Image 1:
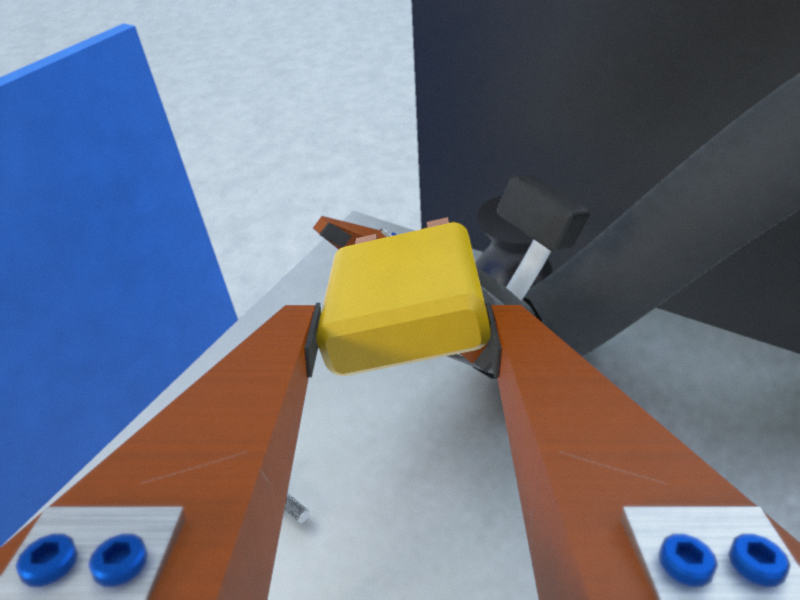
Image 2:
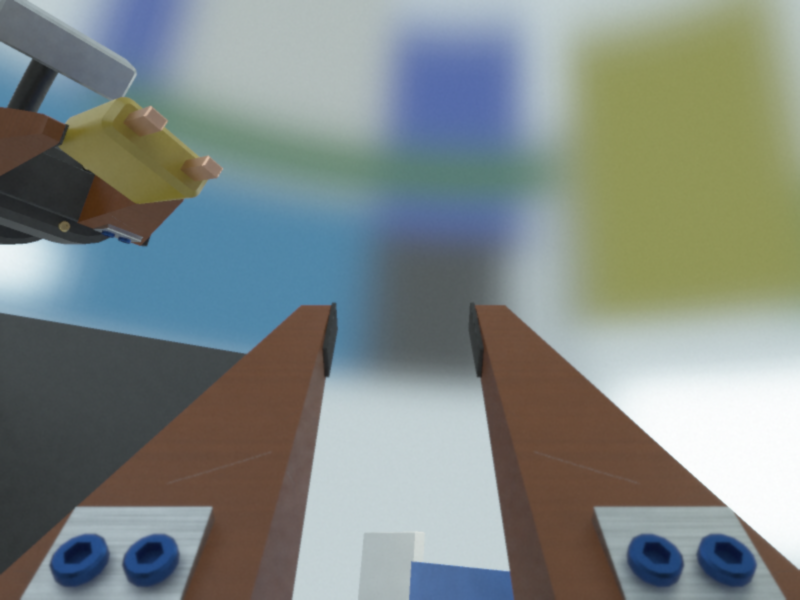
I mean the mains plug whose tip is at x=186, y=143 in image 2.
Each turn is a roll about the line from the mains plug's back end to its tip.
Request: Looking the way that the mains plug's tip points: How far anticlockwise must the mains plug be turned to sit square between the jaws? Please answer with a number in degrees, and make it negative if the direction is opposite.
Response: -14
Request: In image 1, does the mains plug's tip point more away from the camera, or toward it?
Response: Away
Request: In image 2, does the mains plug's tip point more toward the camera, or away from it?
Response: Toward
